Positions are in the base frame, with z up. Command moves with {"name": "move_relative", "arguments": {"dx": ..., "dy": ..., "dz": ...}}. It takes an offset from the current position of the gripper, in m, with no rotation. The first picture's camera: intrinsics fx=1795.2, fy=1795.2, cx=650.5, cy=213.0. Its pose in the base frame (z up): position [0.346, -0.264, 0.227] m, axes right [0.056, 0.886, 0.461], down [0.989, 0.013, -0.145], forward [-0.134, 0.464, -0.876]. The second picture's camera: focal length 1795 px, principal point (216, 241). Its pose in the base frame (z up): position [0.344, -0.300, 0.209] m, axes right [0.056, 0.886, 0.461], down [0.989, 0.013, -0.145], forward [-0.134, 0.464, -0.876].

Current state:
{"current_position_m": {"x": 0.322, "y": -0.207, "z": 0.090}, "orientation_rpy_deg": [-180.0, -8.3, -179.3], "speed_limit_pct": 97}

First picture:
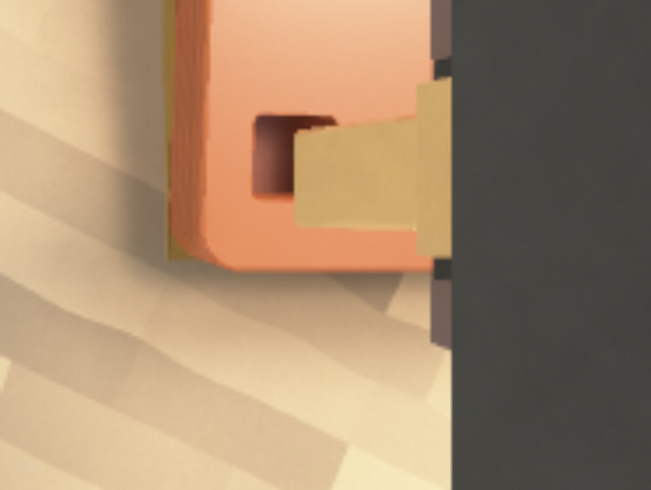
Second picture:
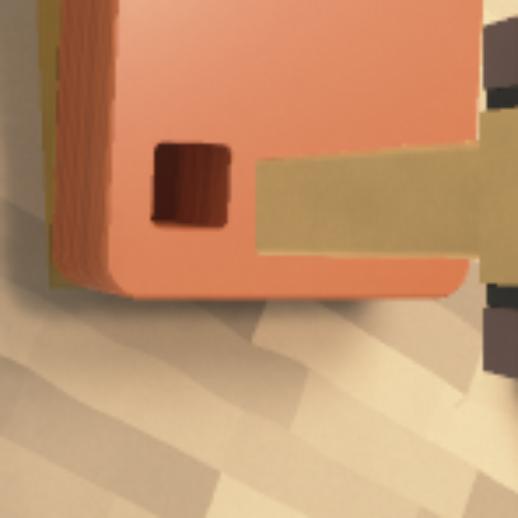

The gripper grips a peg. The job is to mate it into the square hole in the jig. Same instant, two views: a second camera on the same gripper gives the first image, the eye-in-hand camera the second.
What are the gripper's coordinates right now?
{"x": 0.322, "y": -0.207, "z": 0.090}

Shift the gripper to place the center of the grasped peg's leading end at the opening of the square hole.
{"name": "move_relative", "arguments": {"dx": -0.008, "dy": 0.005, "dz": -0.033}}
